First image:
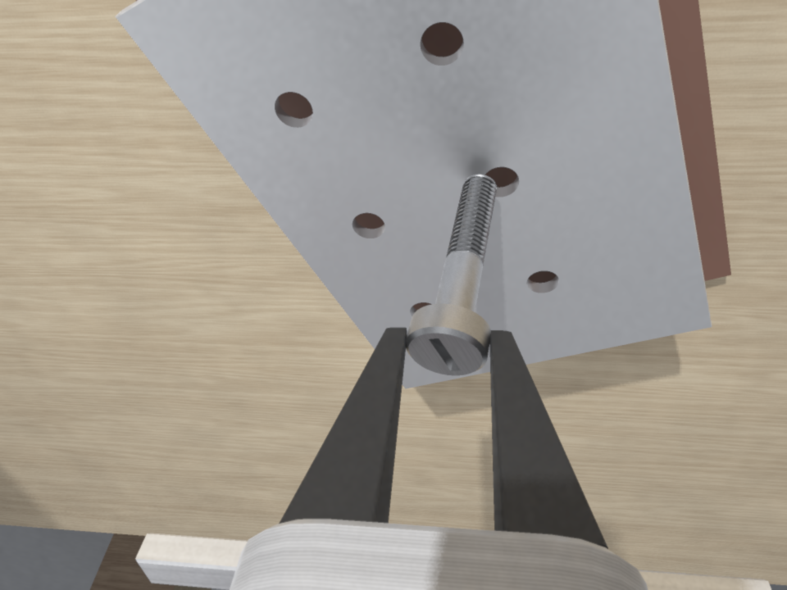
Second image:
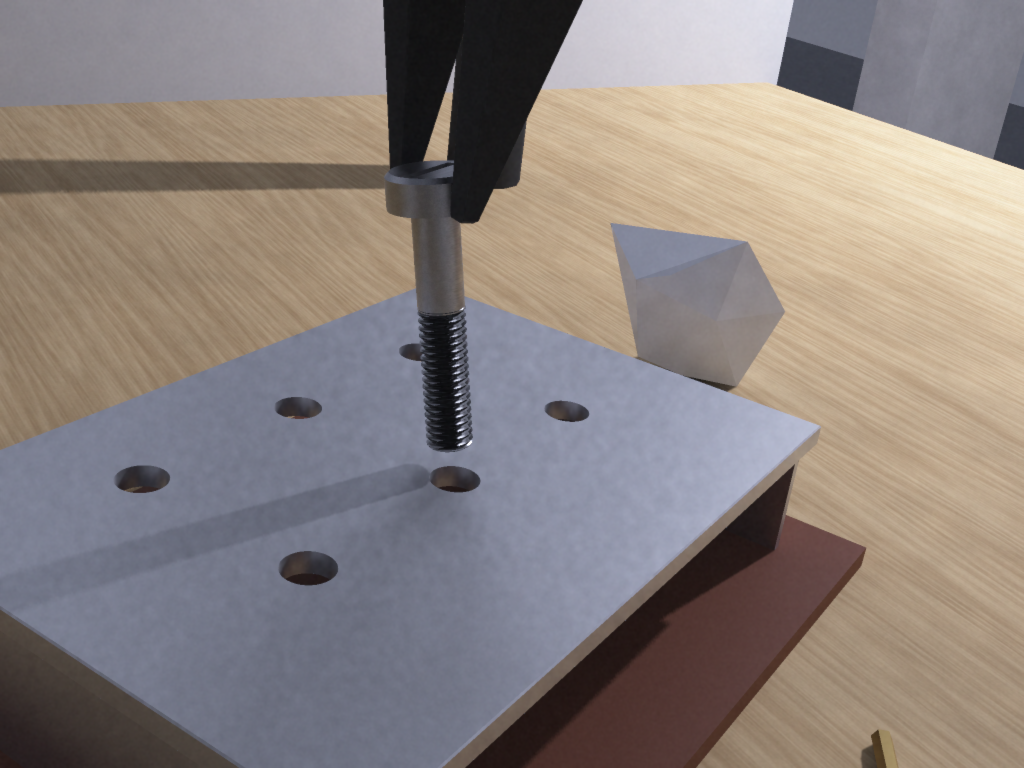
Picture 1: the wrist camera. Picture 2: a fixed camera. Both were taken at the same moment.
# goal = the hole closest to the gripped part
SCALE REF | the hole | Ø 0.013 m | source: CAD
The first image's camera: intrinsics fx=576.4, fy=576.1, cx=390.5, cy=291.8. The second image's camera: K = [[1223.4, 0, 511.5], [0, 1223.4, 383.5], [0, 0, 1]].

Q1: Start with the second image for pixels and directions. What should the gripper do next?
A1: Swing the gripped part's tail end 9 degrees right and 4 degrees towards the camera, pivoting on its tip. Shift the gripped part 2.1 mm right and 7.4 mm towards the camera. Then guide it straight in.

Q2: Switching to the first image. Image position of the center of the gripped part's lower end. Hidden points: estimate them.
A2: (479, 186)

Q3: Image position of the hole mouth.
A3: (500, 182)

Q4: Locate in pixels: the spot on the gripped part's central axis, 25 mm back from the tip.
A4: (469, 238)

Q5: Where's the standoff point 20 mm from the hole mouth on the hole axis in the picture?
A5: (502, 217)

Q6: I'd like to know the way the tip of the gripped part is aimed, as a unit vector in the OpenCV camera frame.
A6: [0.23, -0.76, 0.60]

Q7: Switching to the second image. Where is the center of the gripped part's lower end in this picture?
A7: (449, 443)

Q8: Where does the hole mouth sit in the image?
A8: (454, 479)

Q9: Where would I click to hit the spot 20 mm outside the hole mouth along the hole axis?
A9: (462, 408)

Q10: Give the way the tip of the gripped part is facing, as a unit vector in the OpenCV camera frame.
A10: [0.04, 0.93, 0.37]

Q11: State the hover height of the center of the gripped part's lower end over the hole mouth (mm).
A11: 6.0

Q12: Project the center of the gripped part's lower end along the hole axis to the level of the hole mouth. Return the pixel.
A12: (447, 463)

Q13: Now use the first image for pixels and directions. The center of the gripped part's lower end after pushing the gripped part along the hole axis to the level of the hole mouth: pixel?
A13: (479, 176)

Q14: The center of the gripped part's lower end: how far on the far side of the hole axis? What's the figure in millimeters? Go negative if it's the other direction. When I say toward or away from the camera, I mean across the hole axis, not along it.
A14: -2.9

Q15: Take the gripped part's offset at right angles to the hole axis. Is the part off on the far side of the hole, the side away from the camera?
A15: No
